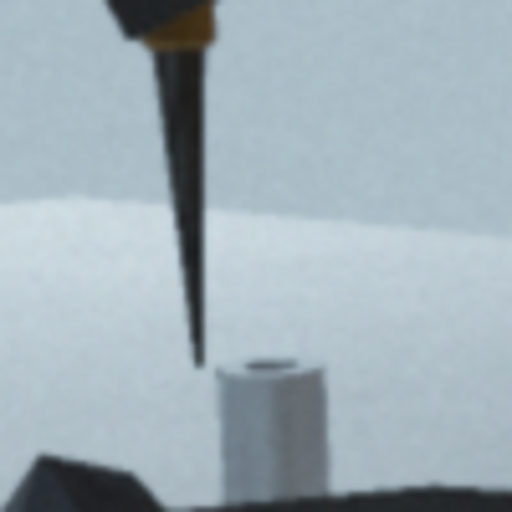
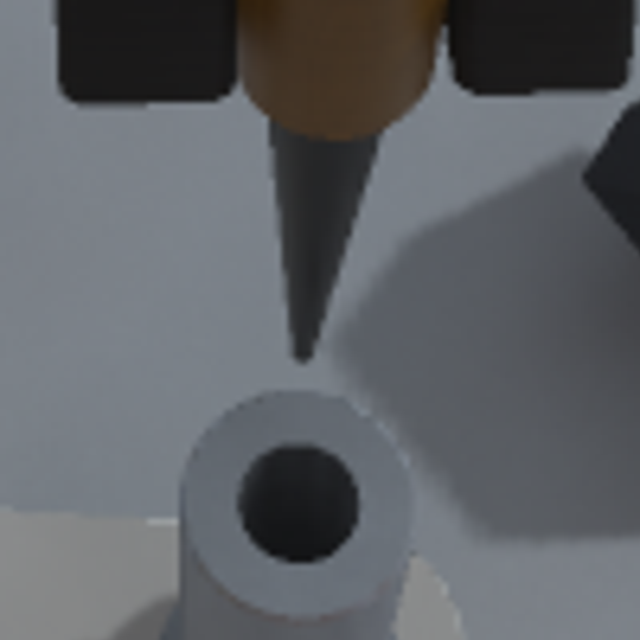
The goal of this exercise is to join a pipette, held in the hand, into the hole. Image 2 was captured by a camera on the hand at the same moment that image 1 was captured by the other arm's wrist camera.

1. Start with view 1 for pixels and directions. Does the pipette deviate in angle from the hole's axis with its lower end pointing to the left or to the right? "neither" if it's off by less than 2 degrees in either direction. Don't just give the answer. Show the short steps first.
Lower end at [199, 366]
30 mm back along its center line: [184, 138]
If it were straight, that would be at [184, 138]
The difference has a component of 0.0 px to the left
At about 7.86 px/mm, that's 0.0 / 7.86 = 0.0 mm
Its rear end leans asin(0.0 / 30) = 0° that way
Answer: neither

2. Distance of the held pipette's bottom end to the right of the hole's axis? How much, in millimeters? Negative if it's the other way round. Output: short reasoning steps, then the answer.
Lower end at [199, 366], hole at [270, 365]
Gap along the axis ≈ 0.2 mm
Pushed straight in, it lands at [199, 367]
Its miss has a component of 71.4 px to the left
Scale that way ≈ 7.55 px/mm
Offset = 71.4 / 7.55 = 9.5 mm
Answer: -9.5
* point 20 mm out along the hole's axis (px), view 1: [262, 215]
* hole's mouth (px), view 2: [298, 502]
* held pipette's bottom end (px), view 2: [302, 352]
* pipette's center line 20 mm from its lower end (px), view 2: [315, 226]
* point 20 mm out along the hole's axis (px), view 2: [311, 390]
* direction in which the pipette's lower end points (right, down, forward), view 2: [0.02, 0.51, 0.86]
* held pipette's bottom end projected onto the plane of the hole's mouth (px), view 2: [302, 353]
